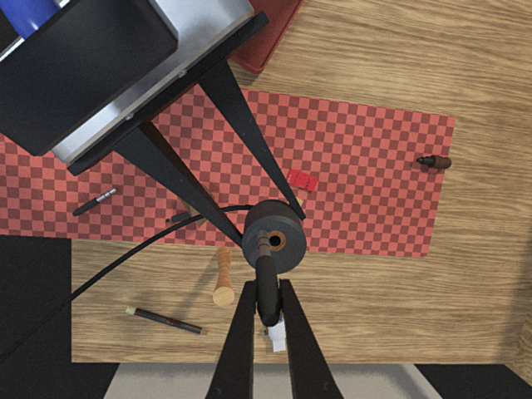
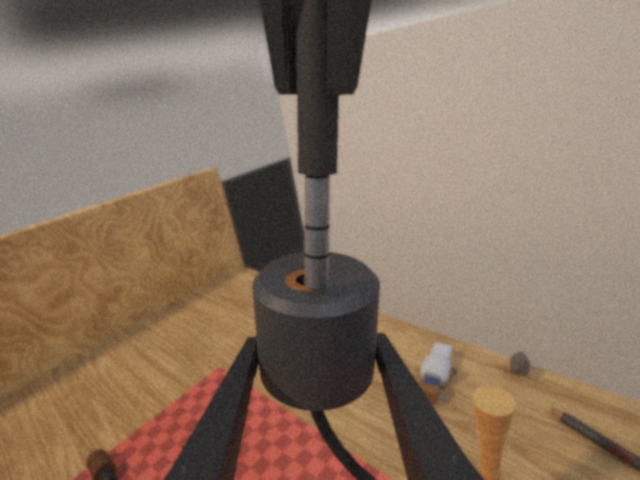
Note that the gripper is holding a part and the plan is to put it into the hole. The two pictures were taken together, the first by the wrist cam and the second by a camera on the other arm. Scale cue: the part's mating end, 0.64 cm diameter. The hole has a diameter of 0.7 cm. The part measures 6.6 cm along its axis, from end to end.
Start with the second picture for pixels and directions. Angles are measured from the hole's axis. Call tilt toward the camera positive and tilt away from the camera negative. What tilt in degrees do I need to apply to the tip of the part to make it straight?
-4.0°
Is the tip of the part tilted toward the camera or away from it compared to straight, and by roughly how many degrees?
Toward the camera, 4.0°
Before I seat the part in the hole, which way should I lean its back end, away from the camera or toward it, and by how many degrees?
Toward the camera, by 4.0 degrees.
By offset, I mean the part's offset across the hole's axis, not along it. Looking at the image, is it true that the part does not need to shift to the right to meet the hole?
Yes
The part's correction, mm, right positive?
-2.6 mm
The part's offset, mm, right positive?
2.6 mm
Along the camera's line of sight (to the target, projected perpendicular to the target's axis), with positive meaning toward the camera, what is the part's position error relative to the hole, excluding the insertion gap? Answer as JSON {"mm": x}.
{"mm": 8.3}
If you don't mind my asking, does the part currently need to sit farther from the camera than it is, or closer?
farther
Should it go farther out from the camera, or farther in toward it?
Farther out from the camera, 8.3 mm.
